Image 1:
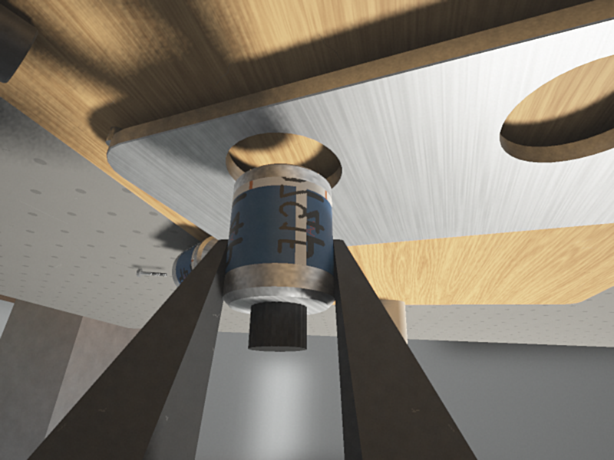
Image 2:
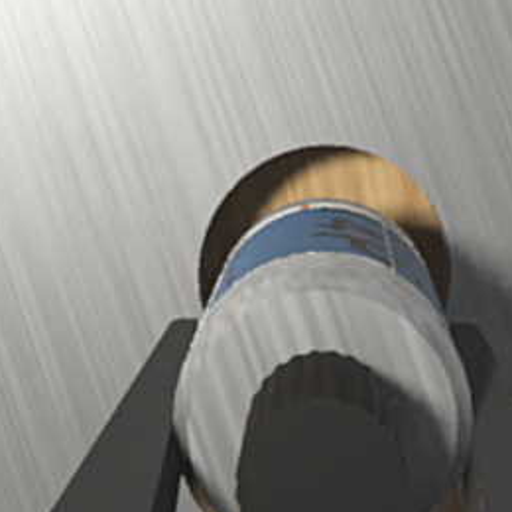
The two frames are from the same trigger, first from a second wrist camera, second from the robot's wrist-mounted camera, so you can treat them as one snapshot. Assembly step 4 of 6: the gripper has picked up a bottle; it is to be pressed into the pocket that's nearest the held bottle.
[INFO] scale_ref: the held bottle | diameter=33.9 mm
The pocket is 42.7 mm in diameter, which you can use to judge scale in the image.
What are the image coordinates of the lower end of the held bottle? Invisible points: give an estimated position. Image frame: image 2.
(325, 302)
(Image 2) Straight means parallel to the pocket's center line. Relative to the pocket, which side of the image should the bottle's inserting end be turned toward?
Left
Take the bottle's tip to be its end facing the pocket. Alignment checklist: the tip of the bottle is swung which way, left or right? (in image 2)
right
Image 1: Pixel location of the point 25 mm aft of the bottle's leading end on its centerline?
(280, 254)
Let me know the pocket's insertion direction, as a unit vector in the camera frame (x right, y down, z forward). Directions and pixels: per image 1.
[0.05, -0.91, 0.41]
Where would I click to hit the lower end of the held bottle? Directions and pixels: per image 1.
(283, 188)
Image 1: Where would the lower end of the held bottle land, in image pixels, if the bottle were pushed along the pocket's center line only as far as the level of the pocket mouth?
(285, 167)
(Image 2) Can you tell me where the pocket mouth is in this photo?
(325, 272)
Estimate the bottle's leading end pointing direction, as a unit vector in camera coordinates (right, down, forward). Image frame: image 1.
[0.00, -0.91, 0.41]
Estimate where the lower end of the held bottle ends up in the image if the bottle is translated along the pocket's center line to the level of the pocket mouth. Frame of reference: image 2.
(322, 286)
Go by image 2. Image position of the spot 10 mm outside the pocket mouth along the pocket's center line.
(328, 291)
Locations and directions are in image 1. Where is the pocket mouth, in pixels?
(284, 171)
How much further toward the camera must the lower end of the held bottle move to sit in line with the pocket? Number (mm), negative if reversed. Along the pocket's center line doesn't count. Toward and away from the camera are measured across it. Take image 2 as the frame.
+2
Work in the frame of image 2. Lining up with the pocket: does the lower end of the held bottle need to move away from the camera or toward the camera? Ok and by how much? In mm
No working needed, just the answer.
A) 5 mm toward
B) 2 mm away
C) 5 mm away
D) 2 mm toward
D
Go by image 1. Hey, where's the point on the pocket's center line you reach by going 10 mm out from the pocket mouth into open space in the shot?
(282, 194)
